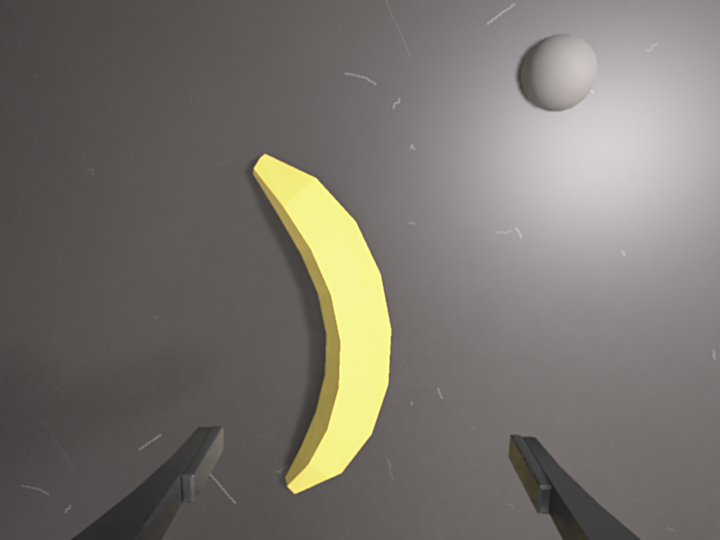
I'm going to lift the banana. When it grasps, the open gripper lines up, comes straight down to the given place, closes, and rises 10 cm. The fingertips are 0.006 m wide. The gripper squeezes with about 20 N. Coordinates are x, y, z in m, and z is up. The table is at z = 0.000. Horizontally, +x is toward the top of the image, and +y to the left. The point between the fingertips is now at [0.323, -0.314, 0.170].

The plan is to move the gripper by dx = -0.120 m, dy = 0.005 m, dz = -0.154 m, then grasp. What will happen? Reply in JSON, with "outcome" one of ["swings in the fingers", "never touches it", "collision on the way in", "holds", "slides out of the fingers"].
{"outcome": "never touches it"}

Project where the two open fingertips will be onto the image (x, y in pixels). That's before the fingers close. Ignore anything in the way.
[300, 504] and [413, 508]

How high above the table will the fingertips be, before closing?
0.016 m
